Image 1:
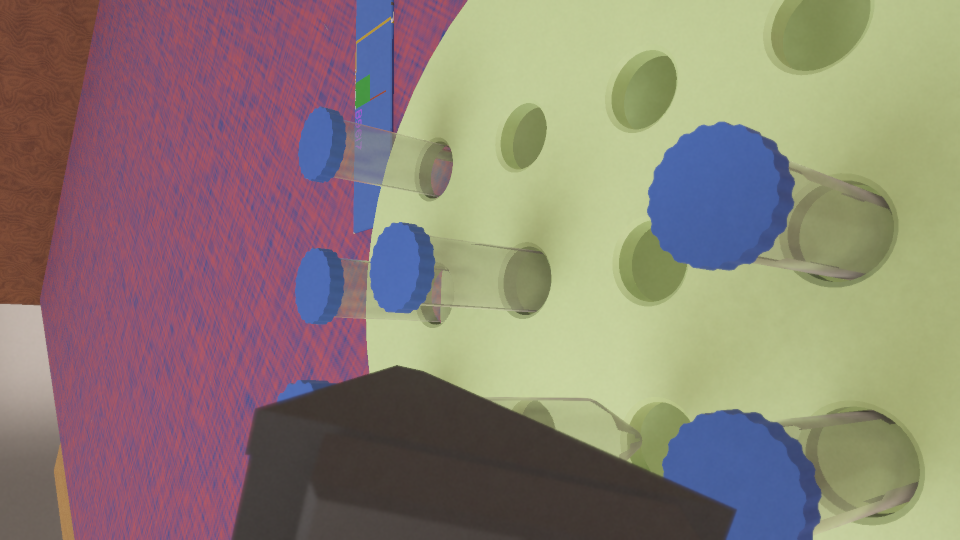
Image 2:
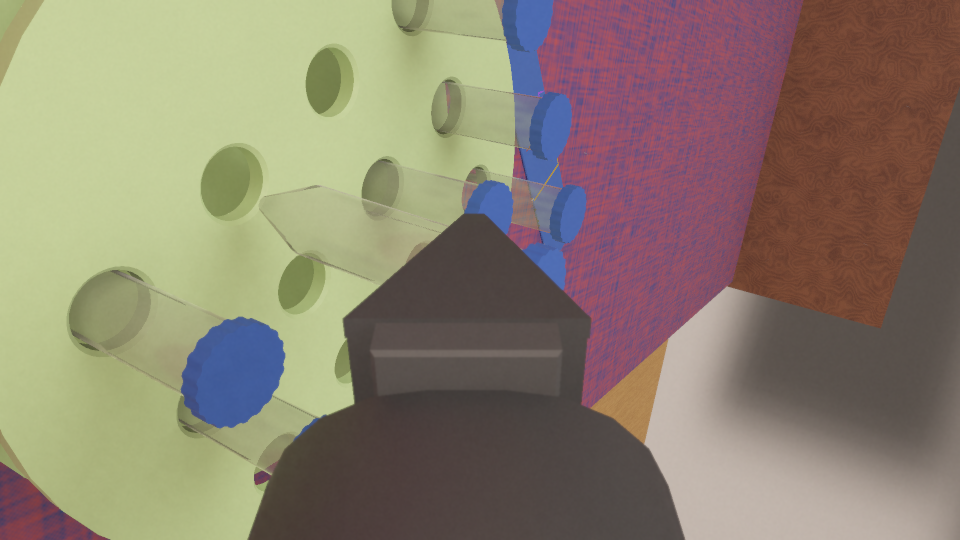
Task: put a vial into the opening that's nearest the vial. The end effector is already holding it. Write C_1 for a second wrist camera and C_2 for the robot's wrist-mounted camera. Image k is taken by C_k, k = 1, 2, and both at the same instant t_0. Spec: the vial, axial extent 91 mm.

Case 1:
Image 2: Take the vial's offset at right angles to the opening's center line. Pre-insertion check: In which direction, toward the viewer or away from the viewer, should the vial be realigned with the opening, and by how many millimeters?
Toward the viewer, 1 mm

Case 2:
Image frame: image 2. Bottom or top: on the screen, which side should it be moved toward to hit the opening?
top

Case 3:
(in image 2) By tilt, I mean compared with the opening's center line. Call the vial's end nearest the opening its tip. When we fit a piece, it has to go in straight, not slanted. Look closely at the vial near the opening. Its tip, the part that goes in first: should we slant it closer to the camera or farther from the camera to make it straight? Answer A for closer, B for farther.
B

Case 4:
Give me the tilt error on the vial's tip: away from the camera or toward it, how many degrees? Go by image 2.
Toward the camera, 2°
